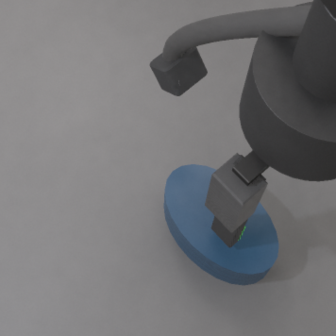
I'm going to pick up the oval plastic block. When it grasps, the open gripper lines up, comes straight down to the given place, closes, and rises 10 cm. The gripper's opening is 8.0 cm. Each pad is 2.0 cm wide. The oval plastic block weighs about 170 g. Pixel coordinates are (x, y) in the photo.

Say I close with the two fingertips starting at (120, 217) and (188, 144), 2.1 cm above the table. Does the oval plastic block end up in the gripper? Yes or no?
No
